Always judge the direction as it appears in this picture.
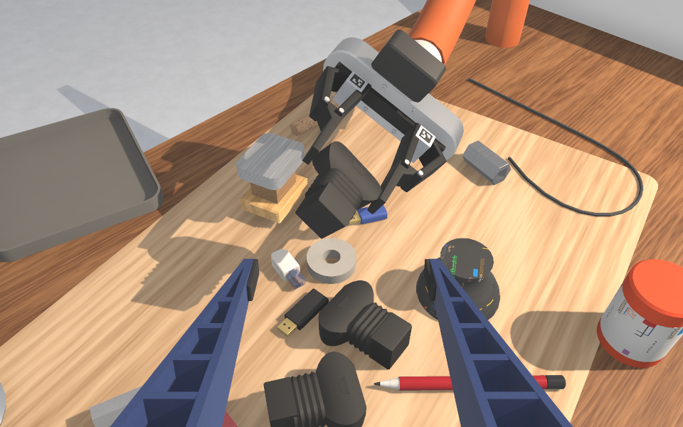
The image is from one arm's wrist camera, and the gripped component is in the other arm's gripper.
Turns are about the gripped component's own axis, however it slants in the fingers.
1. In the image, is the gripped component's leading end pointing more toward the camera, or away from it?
Toward

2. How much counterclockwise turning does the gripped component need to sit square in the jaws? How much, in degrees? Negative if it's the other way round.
12
